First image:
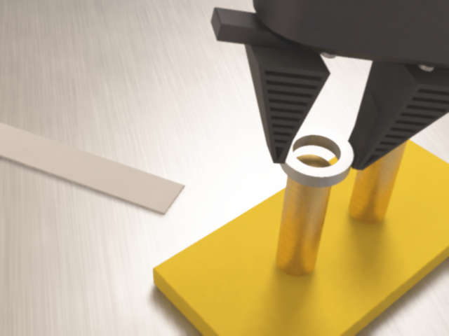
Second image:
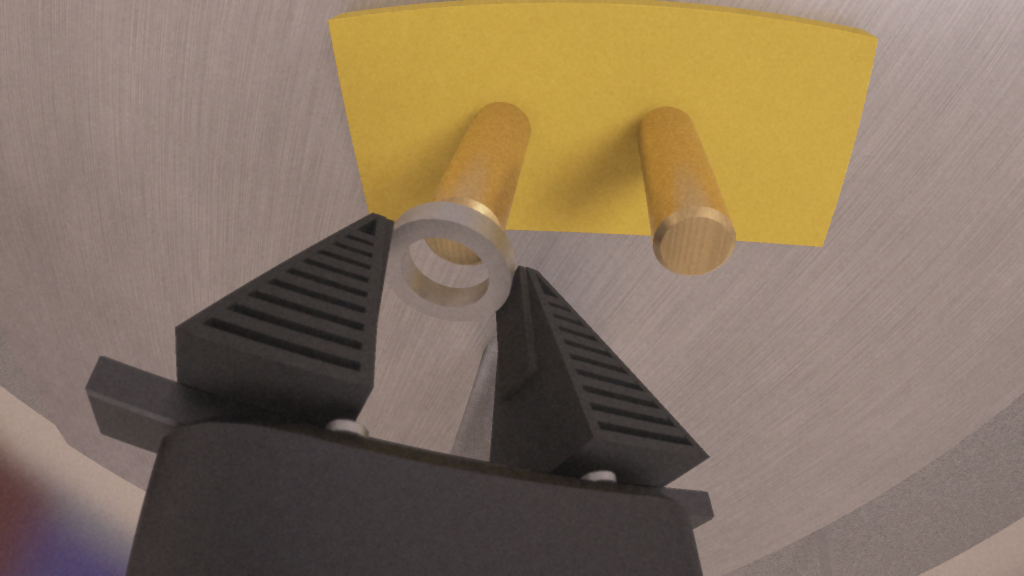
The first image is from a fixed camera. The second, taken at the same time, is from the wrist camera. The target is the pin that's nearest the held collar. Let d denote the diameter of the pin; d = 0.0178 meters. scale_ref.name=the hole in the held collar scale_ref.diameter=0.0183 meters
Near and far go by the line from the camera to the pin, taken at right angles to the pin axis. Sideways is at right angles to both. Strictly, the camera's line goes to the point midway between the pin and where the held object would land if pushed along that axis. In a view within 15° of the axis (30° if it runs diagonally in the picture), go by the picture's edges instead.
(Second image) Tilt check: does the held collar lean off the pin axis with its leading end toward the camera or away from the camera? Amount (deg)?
Toward, 2.4 deg
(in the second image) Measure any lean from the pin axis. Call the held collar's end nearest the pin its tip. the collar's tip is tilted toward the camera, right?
yes
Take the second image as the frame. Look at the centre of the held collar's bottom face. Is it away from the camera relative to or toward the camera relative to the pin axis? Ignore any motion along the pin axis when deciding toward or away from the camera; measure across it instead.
Away
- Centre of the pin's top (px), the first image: [311, 166]
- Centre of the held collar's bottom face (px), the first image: [314, 162]
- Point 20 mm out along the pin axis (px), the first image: [318, 125]
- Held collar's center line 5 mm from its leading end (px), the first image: [316, 152]
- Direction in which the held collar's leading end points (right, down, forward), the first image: [-0.04, 0.71, 0.70]
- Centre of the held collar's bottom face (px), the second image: [451, 255]
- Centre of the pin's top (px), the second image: [459, 236]
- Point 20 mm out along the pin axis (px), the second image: [436, 300]
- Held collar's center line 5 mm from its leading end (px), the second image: [445, 271]
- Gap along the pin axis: 4 mm
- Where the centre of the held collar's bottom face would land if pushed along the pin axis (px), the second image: [455, 243]
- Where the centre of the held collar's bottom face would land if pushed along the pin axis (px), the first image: [313, 170]
